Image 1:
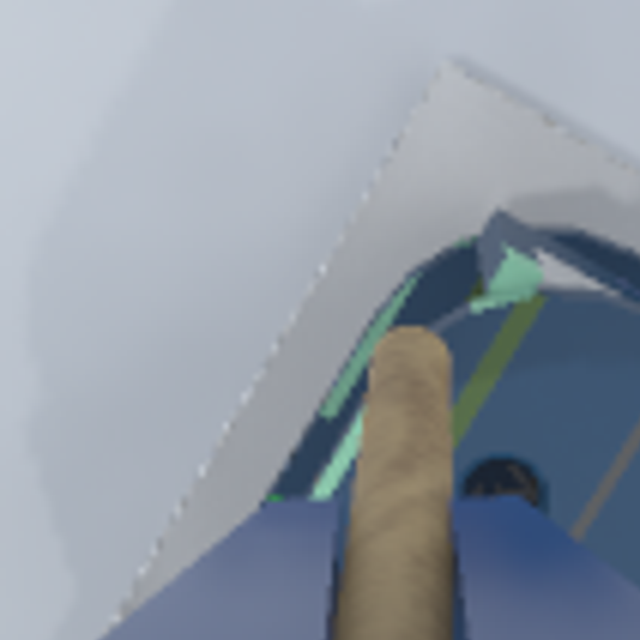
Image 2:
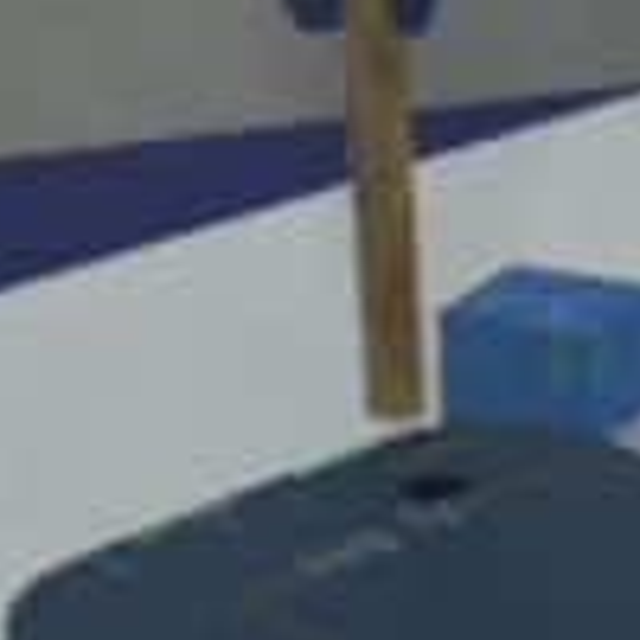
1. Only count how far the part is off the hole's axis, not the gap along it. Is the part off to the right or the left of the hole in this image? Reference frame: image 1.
The left
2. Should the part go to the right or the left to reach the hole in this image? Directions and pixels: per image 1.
The right
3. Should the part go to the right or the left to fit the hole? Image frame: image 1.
It should go to the right.
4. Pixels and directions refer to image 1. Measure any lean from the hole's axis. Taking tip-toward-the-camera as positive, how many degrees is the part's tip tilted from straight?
-2.1 degrees
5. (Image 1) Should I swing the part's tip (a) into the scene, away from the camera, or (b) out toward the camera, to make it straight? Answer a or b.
b
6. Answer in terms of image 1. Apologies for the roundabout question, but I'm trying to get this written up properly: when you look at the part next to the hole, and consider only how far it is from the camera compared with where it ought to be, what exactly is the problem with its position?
It's too close to the camera
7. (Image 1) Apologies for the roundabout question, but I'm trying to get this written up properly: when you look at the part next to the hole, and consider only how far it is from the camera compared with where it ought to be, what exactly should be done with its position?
Move it farther from the camera
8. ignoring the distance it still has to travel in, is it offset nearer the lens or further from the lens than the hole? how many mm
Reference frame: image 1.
nearer the lens, 11 mm
